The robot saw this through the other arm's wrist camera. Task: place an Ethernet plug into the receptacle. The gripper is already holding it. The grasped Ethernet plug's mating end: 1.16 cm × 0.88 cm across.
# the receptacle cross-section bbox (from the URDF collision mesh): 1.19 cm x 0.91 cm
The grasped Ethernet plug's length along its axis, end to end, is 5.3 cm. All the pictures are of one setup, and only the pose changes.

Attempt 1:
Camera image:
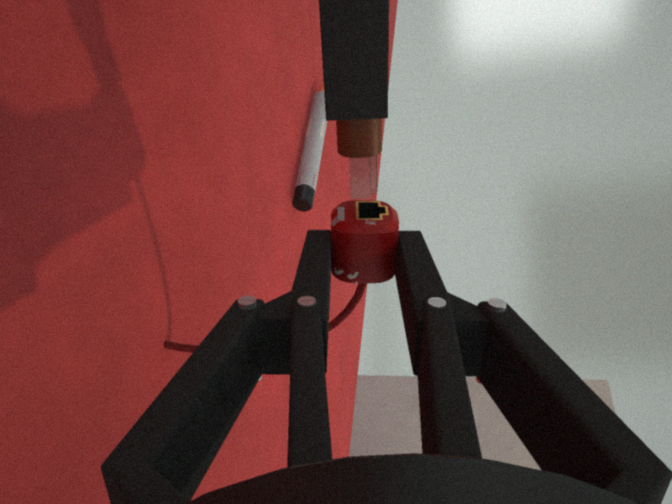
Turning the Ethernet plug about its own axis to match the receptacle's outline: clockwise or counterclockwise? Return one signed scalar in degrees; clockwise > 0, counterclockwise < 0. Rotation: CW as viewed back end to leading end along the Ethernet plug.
0
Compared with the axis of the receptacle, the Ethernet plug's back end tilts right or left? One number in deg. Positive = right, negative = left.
-3
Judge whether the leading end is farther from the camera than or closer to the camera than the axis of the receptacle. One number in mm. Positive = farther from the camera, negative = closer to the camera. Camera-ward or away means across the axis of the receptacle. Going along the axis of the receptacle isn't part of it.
4.7
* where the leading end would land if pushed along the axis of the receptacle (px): (360, 203)
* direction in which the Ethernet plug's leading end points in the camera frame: [0.05, 0.85, 0.53]

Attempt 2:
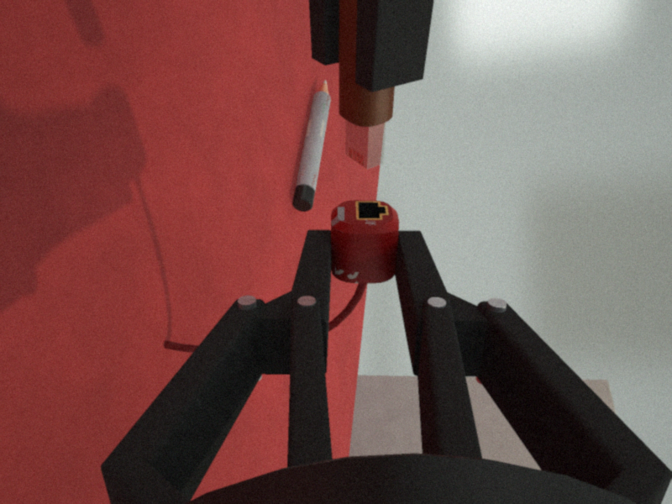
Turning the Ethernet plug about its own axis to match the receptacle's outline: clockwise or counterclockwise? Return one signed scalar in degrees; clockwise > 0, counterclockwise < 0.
36
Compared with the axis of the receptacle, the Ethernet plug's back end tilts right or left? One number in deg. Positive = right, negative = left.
0
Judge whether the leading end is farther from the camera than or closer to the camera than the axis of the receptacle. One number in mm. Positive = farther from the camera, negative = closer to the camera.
3.8
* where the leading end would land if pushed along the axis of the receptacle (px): (362, 204)
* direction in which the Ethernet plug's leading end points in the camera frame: [0.00, 0.78, 0.63]

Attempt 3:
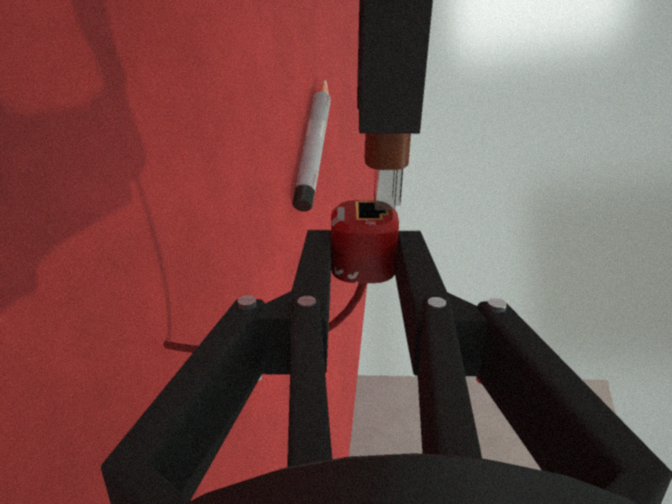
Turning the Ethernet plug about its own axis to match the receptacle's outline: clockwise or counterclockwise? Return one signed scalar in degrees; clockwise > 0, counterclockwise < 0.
0
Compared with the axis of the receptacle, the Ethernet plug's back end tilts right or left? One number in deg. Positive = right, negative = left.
0
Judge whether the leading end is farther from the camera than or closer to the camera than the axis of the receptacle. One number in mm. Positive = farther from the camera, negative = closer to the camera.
5.7
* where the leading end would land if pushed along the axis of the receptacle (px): (383, 203)
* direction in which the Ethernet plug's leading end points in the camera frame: [0.00, 0.85, 0.52]

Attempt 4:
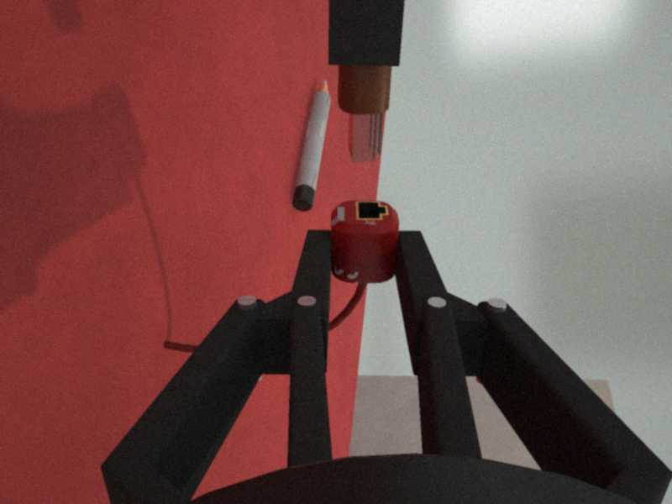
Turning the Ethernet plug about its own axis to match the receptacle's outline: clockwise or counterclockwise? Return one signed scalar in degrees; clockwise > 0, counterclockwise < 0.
6
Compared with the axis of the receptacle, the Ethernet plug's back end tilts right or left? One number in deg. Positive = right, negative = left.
1
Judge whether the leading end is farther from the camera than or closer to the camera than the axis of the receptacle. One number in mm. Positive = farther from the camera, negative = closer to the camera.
-5.0
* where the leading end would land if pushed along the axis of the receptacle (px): (359, 216)
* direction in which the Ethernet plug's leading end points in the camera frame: [-0.01, 0.83, 0.56]

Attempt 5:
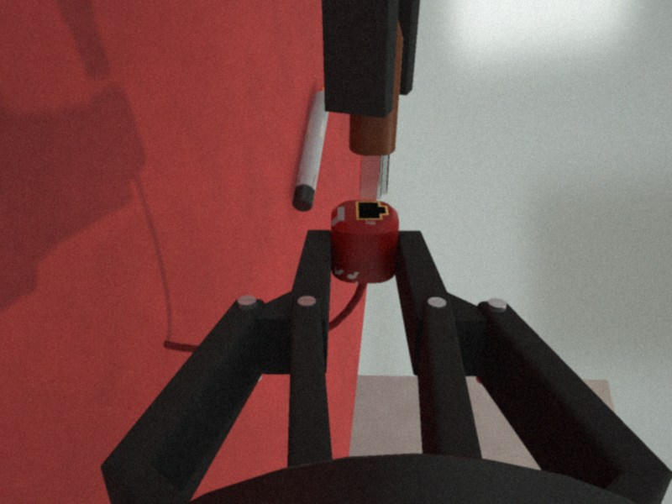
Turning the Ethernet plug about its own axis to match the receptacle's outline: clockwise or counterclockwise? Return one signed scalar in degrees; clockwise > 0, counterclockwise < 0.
0
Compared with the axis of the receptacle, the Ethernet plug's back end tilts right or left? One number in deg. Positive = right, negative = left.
0
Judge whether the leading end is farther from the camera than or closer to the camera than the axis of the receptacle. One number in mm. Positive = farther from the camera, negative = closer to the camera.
0.0
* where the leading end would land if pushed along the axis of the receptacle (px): (369, 210)
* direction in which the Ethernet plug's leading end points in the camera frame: [-0.01, 0.85, 0.52]

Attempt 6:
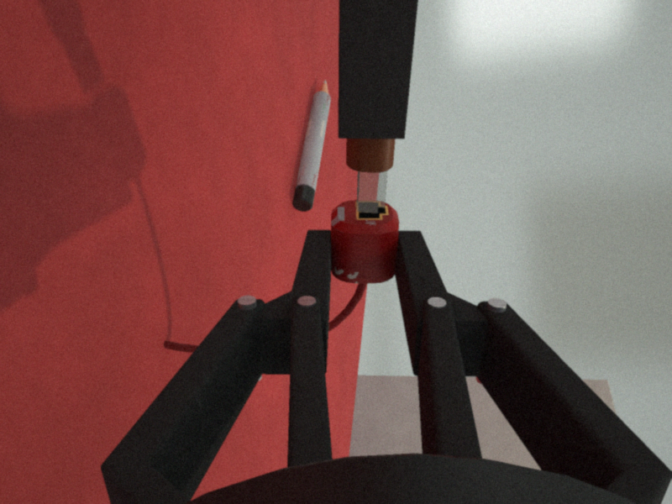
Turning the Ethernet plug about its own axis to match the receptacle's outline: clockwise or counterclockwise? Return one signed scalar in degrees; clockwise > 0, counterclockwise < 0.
-5
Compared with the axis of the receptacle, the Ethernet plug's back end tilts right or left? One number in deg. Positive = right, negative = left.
1
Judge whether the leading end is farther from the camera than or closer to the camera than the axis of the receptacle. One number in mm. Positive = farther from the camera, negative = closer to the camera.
-4.6
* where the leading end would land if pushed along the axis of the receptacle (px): (367, 216)
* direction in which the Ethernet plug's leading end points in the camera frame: [0.00, 0.79, 0.61]

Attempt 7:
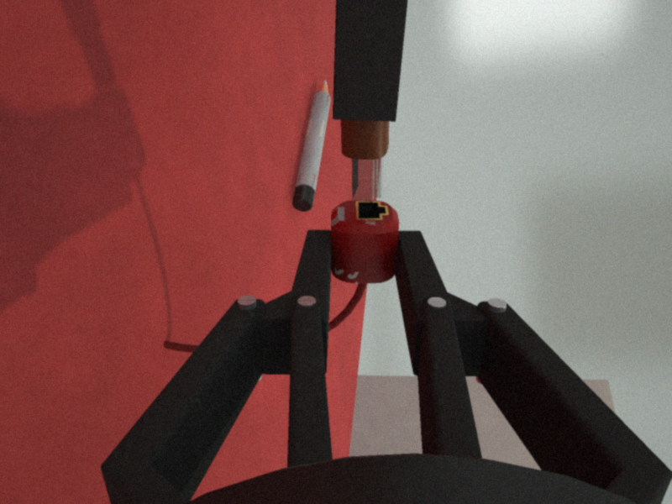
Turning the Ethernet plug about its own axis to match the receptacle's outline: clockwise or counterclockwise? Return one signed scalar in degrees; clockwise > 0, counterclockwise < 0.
-11
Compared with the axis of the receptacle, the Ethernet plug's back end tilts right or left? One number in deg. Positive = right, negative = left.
-2
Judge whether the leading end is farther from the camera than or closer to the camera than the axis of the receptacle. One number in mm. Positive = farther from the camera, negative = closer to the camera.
1.9
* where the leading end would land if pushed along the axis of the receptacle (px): (364, 207)
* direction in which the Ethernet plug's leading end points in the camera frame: [0.03, 0.85, 0.53]

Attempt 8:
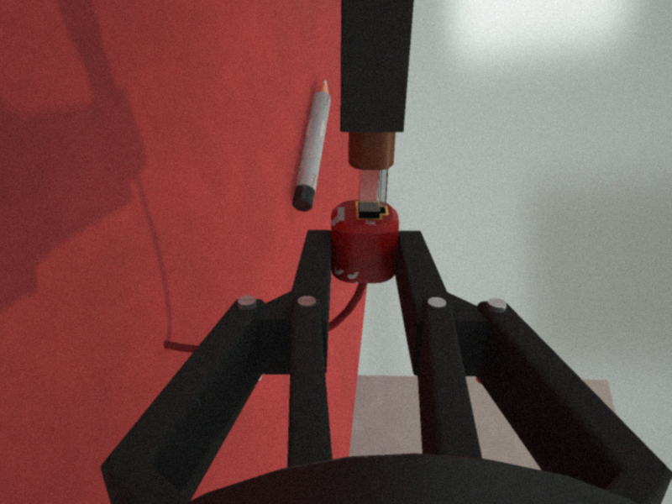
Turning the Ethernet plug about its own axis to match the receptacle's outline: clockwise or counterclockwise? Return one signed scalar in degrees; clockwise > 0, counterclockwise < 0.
0
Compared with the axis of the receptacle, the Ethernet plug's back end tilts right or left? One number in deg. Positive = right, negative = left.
0
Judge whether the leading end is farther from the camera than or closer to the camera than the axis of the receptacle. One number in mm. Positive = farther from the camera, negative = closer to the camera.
0.0
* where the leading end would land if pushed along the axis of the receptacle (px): (368, 210)
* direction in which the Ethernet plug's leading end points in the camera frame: [0.00, 0.85, 0.52]
